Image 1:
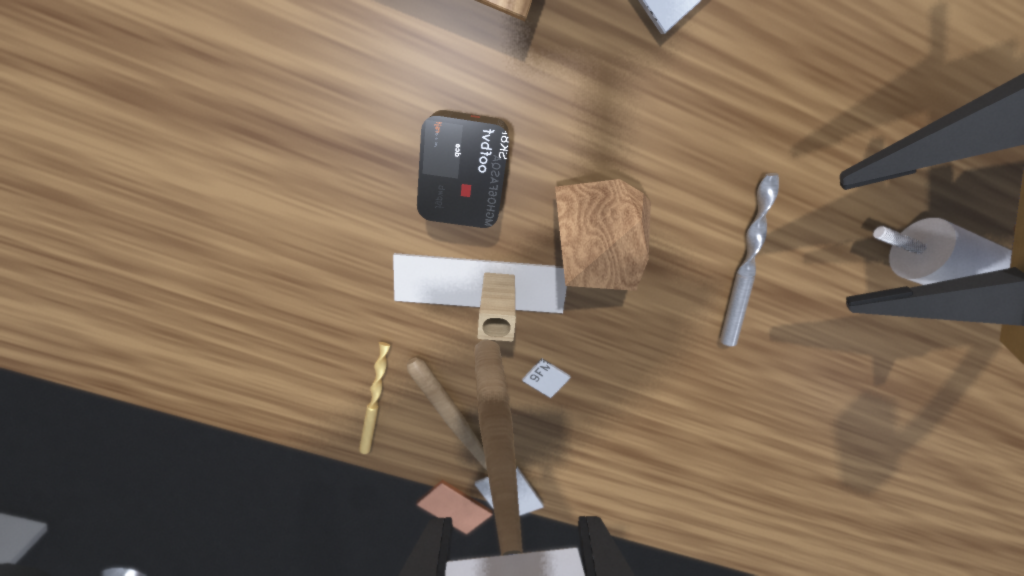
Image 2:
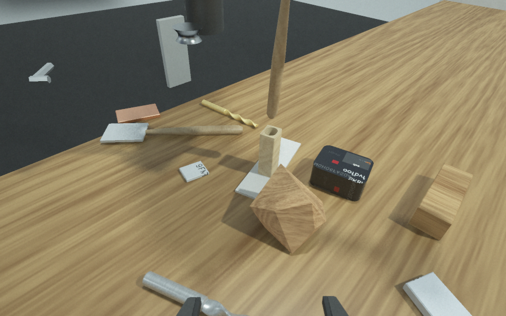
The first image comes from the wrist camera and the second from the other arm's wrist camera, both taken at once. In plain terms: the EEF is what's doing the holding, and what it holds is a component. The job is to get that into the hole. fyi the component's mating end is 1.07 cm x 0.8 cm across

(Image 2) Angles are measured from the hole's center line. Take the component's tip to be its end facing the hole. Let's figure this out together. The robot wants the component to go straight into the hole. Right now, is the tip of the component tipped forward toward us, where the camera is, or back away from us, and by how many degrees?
Back away from us, 7.0 degrees.
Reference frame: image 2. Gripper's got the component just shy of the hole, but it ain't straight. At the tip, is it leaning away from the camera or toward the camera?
Away
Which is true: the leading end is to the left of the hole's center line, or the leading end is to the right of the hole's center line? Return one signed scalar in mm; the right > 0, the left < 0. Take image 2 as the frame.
-0.5
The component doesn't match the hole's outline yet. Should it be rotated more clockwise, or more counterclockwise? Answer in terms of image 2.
It should be rotated more clockwise.
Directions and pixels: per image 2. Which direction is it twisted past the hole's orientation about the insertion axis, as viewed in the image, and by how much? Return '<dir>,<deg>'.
counterclockwise,5.5
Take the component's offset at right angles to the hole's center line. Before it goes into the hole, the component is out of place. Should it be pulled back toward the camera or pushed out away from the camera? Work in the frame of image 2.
Pulled back
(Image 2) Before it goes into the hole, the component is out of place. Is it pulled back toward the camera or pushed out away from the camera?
Pushed out
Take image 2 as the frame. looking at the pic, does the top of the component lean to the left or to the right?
right
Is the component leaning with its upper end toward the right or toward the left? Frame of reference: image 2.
Its upper end is leaning toward the right.
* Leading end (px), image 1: (486, 345)
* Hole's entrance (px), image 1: (496, 327)
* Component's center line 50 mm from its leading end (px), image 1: (495, 422)
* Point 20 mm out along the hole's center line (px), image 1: (495, 353)
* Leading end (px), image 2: (271, 116)
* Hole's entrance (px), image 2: (271, 131)
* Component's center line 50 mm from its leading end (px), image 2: (278, 56)
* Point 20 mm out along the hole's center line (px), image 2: (272, 109)
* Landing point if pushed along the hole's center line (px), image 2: (270, 128)
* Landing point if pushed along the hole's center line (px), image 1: (487, 330)
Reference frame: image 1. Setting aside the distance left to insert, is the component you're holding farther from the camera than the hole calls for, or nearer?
Farther
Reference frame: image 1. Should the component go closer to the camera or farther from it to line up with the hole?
Closer
